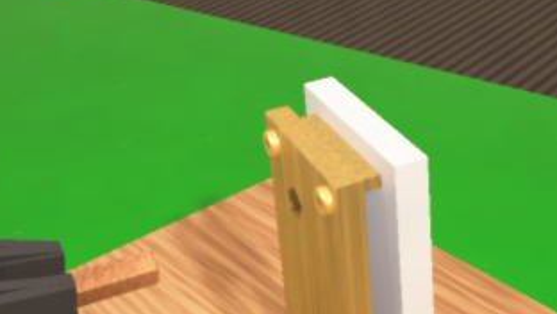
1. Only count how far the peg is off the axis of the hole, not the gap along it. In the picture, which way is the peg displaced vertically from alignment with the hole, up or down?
Down
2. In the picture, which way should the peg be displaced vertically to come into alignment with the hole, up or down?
Up
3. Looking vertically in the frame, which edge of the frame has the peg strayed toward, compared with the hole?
The bottom edge
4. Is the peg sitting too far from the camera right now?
Yes
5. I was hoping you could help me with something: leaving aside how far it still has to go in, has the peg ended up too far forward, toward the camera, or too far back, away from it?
back
